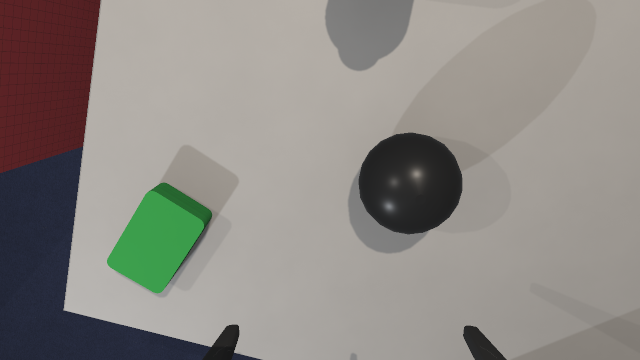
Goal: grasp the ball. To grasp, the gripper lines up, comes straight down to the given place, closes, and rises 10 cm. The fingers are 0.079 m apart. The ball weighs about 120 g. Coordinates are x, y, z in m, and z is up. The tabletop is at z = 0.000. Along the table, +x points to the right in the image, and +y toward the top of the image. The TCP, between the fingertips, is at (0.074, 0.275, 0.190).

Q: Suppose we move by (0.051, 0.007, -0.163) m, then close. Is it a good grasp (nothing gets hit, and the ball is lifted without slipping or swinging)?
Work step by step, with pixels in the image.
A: Open fingertips: (354, 182) and (460, 182)
Their height above the table: 0.027 m
Way in: clear.
The fingers overlap it by 0.045 m from their tips.
Width at the pads: 0.072 m
Once gripped, the pads press on it head-on.
Weight: about 120 g
Center of mass: (409, 183), 0.002 m horizontally from the middle of where it's gripped
The pads can hold that.
Answer: Yes

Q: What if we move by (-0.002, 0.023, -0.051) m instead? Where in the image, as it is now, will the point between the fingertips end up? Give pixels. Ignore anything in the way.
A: (341, 217)

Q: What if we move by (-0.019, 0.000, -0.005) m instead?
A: (298, 320)

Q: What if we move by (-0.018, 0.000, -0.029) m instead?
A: (305, 286)

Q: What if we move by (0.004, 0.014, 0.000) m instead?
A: (364, 296)
